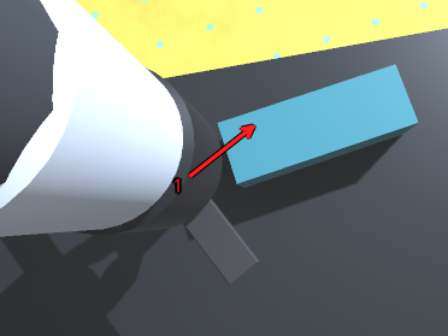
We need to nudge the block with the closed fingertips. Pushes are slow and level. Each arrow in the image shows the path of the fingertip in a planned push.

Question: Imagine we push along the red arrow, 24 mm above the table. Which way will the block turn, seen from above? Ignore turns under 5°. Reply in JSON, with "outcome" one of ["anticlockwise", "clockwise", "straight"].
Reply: {"outcome": "clockwise"}
